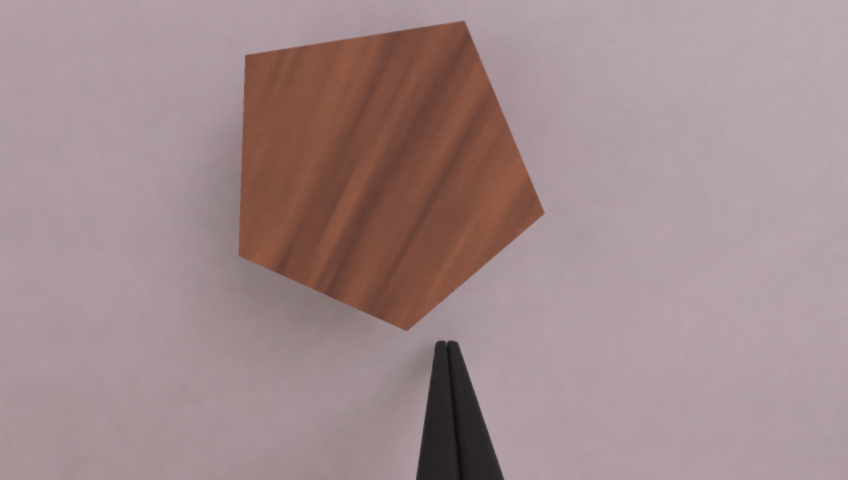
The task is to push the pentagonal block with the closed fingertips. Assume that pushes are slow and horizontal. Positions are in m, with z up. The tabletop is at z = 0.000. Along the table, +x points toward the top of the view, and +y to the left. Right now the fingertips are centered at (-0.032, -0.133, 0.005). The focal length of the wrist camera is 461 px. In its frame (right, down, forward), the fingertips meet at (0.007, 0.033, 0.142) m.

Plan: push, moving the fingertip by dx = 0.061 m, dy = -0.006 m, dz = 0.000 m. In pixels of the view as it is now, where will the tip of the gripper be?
(475, 148)

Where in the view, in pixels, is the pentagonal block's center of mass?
(386, 168)

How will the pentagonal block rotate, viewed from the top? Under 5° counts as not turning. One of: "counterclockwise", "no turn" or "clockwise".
counterclockwise
